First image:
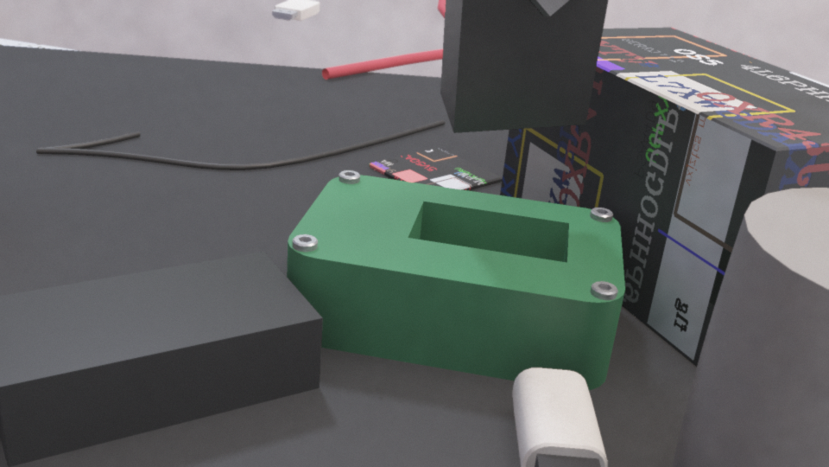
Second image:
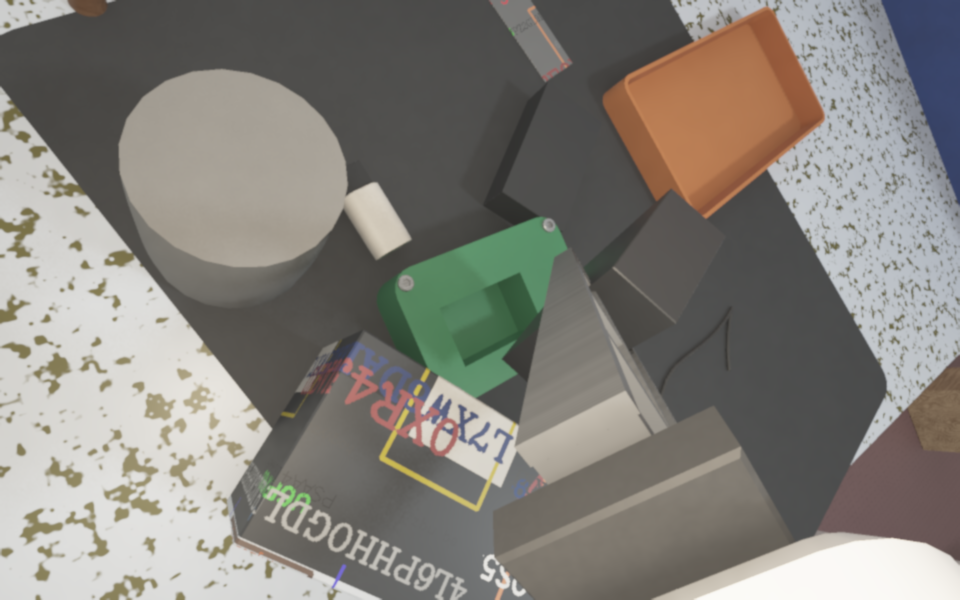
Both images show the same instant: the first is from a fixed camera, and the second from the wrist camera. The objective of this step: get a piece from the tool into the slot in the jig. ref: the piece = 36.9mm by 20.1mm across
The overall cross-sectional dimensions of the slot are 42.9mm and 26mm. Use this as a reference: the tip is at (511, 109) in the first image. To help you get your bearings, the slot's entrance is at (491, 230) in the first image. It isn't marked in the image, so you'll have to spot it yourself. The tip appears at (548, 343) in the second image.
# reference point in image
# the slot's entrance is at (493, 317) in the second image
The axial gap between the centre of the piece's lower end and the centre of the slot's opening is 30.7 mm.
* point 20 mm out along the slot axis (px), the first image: (500, 163)
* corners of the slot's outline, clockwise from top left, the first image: (423, 201), (569, 223), (567, 262), (407, 237)
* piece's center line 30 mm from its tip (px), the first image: (523, 10)
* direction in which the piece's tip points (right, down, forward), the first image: [-0.03, 0.76, 0.65]
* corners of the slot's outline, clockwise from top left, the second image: (439, 308), (520, 272), (543, 325), (465, 366)
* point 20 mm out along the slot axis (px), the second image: (518, 310)
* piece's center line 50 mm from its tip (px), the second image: (626, 285)
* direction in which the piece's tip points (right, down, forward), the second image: [-0.34, 0.41, 0.85]
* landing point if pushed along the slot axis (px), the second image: (507, 350)
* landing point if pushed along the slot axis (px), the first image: (497, 209)
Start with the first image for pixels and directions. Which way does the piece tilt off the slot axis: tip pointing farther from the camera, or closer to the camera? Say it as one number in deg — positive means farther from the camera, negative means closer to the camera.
+15
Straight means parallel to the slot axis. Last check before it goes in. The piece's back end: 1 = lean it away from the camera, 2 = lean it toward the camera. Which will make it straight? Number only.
1
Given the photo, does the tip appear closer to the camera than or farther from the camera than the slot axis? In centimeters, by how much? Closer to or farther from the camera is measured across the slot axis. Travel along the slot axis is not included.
farther, 1.50 cm
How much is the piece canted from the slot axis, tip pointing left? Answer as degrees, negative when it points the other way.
-1
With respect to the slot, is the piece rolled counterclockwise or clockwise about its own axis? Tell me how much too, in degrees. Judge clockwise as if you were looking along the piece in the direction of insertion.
counterclockwise, 20°
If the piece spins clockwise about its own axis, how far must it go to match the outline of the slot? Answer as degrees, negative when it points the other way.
+20
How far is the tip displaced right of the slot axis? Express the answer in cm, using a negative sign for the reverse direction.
+0.10
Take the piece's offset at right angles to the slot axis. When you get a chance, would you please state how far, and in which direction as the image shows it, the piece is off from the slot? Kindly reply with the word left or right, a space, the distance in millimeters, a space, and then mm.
right 1.0 mm
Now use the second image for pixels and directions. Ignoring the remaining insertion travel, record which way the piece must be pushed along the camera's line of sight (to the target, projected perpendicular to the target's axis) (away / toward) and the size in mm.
Toward, 2.8 mm
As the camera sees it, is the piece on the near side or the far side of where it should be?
the far side
